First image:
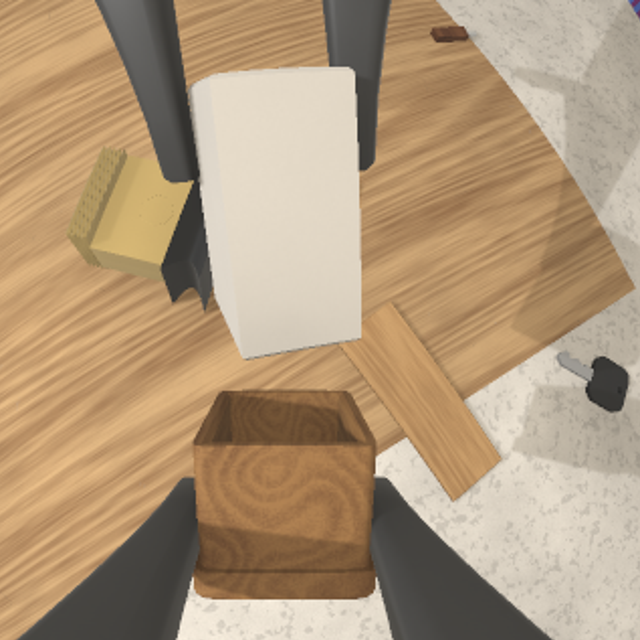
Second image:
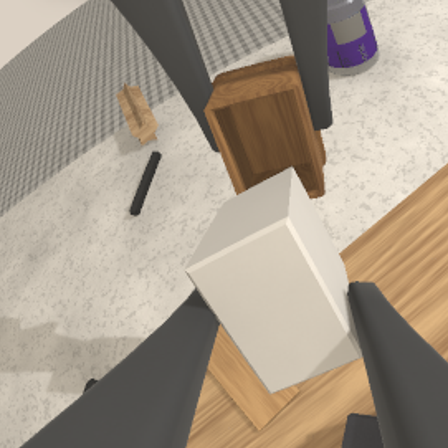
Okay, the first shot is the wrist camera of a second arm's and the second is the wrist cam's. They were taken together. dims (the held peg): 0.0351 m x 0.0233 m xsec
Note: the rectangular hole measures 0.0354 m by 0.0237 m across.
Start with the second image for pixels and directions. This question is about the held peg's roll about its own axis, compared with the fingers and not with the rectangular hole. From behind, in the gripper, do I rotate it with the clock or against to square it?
with
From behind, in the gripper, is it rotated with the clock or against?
against
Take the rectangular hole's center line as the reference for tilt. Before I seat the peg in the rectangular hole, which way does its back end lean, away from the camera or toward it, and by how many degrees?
Toward the camera, by 19 degrees.
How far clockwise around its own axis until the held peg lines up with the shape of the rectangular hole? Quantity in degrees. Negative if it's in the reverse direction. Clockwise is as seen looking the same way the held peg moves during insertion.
14
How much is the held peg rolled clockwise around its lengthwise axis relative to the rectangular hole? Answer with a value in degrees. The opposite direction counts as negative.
-14
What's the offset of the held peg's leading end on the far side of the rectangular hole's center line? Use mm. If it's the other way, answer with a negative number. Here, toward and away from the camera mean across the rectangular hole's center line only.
19
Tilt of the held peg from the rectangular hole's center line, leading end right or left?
Right
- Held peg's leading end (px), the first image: (280, 318)
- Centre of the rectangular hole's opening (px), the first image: (284, 412)
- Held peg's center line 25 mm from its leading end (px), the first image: (271, 205)
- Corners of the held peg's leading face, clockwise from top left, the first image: (219, 301), (306, 286), (355, 340), (247, 360)
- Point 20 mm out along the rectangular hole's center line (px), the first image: (284, 304)
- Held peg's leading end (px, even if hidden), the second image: (285, 232)
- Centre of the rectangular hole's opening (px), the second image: (267, 152)
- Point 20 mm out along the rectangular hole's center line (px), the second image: (263, 187)
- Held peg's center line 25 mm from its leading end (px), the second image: (282, 265)
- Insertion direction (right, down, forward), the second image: [0.02, -0.72, 0.69]
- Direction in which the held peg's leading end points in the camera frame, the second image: [0.03, -0.45, 0.89]
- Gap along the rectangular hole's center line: 16 mm
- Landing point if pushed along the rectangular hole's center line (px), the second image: (286, 203)
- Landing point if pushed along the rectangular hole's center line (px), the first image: (280, 390)
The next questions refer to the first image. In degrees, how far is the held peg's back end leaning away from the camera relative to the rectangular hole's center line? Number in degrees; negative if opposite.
-19
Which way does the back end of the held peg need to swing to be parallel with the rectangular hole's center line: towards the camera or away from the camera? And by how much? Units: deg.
19° away
